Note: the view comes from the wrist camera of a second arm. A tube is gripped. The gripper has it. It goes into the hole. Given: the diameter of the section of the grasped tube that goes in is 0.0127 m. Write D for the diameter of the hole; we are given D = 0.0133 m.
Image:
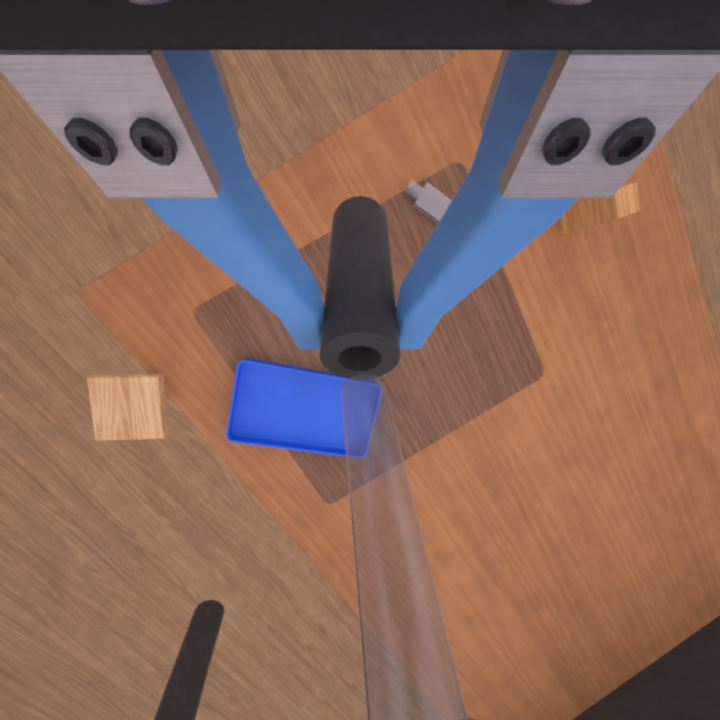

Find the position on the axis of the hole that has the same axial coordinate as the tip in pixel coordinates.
(360, 385)
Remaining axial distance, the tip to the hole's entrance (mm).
9.0 mm
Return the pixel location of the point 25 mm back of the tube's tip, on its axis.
(376, 468)
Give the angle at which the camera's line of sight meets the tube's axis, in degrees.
46
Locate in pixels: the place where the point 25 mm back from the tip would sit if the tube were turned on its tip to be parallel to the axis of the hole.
(363, 480)
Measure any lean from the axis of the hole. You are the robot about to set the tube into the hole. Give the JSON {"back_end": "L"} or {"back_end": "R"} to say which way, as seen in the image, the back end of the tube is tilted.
{"back_end": "R"}
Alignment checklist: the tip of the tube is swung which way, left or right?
left
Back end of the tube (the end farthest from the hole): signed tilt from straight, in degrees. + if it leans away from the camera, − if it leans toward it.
-16°
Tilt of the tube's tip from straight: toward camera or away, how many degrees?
Away, 16°
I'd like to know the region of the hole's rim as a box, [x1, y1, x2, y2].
[337, 346, 382, 371]
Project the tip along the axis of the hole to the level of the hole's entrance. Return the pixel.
(362, 362)
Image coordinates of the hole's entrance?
(360, 359)
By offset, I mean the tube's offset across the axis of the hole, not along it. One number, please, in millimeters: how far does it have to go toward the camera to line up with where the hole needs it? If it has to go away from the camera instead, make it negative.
+1.7 mm
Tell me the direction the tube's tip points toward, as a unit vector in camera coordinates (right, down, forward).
[-0.11, -0.64, 0.76]
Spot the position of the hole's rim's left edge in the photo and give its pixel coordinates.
(337, 359)
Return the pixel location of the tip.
(363, 388)
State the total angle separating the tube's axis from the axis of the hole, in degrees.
17
